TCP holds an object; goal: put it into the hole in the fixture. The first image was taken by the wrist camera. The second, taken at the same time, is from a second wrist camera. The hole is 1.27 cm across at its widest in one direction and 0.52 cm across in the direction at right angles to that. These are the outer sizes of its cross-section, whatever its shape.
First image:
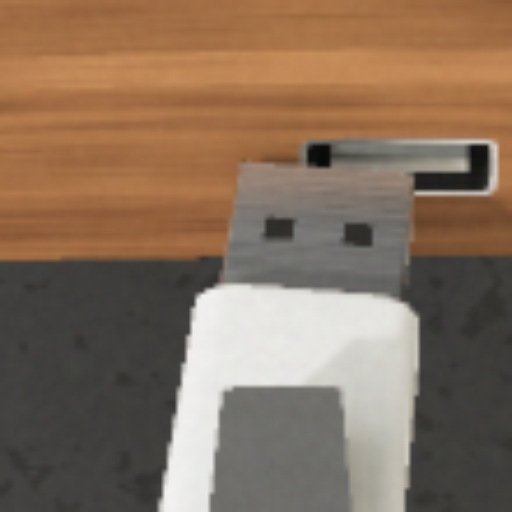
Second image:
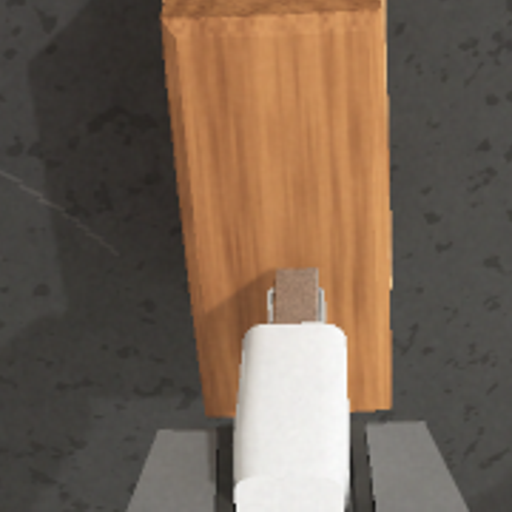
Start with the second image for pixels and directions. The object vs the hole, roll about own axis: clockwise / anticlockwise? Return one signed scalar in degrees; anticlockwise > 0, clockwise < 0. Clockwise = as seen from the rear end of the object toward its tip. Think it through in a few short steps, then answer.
Across its tip, its midline runs from [277, 308] to [319, 308]
Matched to the hole, that would run from [277, 309] to [319, 308]
So it's rolled about 1° clockwise
Answer: -1
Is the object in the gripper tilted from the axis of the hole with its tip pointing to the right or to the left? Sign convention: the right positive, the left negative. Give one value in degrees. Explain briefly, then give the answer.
Tip at [298, 308]
30 mm back along its center line: [291, 488]
If it were straight, that would be at [305, 506]
The difference has a component of 12.7 px to the left
At about 11.55 px/mm, that's 12.7 / 11.55 = 1.1 mm
Its rear end leans asin(1.1 / 30) = 2° that way, so its tip points to the right
Answer: 2
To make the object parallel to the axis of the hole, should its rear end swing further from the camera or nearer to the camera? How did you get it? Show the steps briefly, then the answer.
Tip at [298, 308]
30 mm back along its center line: [291, 488]
If it were straight, that would be at [305, 506]
The difference has a component of 16.6 px nearer to the camera
At about 6.37 px/mm, that's 16.6 / 6.37 = 2.6 mm
Its rear end leans asin(2.6 / 30) = 5° that way, so its tip points further from the camera
Answer: further
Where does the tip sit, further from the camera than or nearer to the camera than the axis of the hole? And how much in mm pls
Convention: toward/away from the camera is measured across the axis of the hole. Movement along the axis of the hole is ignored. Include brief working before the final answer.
The second image: tip at [298, 308], hole at [298, 329]
The first image: tip at [328, 185], hole at [399, 167]
Let g be the gap along the axis, d the offset away from the second image's camera, and s the offset to the right in the second image
s ≈ 0.1 mm
In the second image it looks -2.4 mm out along the axis: 0.67 g + 0.74 d = -2.4
In the first image it looks -4.9 mm across the axis (right is positive): 1.0 d + 0.02 s = -4.9
Solving: g = 1.8 mm, d = -4.9 mm
Answer: nearer, 4.9 mm
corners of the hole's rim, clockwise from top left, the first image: [306, 143], [491, 142], [489, 190], [309, 191]
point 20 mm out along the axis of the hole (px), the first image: [399, 407]
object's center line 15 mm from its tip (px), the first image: [303, 367]
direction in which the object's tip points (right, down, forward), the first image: [0.10, -0.88, 0.45]
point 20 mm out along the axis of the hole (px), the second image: [302, 451]
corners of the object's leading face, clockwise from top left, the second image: [275, 267], [318, 266], [320, 348], [279, 348]
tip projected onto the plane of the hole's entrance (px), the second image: [298, 299]
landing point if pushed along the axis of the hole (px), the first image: [328, 165]
